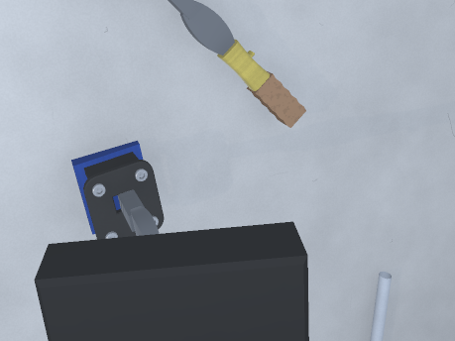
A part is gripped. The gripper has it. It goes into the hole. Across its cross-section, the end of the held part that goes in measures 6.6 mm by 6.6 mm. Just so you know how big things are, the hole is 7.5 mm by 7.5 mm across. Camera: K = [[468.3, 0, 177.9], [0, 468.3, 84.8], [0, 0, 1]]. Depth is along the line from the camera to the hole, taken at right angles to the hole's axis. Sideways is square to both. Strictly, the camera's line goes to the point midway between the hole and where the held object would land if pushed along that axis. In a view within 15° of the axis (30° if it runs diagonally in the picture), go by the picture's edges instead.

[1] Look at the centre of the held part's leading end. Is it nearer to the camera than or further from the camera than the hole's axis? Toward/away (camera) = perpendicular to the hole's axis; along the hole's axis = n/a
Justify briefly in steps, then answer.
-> Tip at [125, 196], hole at [124, 202]
Gap along the axis ≈ 2.9 mm
Pushed straight in, it lands at [123, 193]
Its miss has a component of 7.0 px nearer to the camera
Scale that way ≈ 2.19 px/mm
Offset = 7.0 / 2.19 = 3.2 mm
=> nearer
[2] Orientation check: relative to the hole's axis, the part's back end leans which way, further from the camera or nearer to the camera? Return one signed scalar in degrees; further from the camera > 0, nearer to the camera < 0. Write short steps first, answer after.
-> If it were straight, the part would be seen about 30° from end-on
It's seen about 30° from end-on
Its back end leans 30 - 30 = 0°
=> 0
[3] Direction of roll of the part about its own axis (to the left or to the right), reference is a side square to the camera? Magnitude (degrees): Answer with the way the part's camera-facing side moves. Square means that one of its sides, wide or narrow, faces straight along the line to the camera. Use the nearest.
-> right, 14°
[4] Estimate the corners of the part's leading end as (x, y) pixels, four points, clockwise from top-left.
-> [119, 194], [129, 190], [132, 199], [121, 203]
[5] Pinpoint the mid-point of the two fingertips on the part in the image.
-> [197, 330]
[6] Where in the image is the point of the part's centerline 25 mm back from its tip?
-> [144, 229]
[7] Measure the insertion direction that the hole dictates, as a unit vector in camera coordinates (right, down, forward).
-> [-0.37, -0.21, 0.91]
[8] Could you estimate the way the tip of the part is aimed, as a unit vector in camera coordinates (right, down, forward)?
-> [-0.35, -0.23, 0.91]
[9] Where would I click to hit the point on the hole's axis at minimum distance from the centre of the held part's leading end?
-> [126, 205]
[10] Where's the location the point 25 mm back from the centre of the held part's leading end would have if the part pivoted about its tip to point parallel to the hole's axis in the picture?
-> [145, 227]
